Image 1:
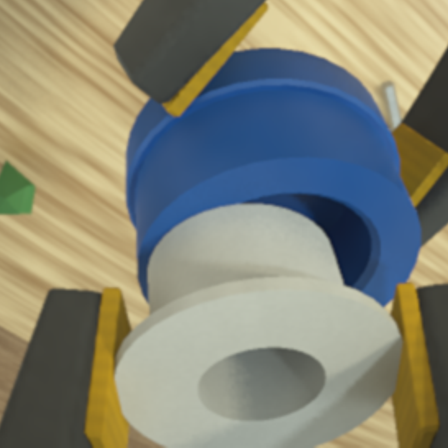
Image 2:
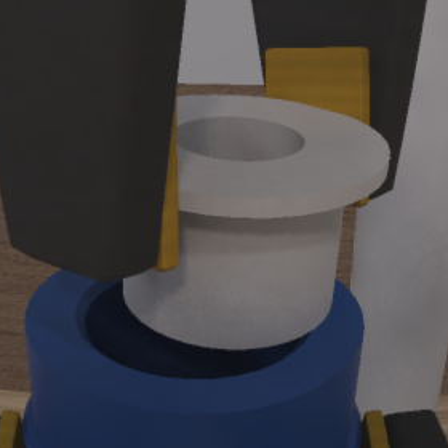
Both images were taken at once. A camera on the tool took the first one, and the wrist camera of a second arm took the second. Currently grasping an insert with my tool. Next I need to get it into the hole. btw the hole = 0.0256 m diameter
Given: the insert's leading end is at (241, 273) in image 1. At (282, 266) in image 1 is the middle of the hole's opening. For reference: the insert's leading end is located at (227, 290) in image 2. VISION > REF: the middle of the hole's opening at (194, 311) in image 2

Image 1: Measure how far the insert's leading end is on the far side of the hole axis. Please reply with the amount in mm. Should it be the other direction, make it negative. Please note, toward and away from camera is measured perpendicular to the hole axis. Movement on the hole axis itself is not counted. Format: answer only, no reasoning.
-1
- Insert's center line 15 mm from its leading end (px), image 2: (235, 178)
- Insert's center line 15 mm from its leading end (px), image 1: (256, 355)
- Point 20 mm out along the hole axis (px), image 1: (309, 380)
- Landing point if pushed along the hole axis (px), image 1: (241, 270)
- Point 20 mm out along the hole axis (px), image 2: (197, 152)
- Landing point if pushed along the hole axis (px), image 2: (227, 295)
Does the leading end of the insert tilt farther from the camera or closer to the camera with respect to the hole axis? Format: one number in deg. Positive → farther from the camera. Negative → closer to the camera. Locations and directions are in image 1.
2
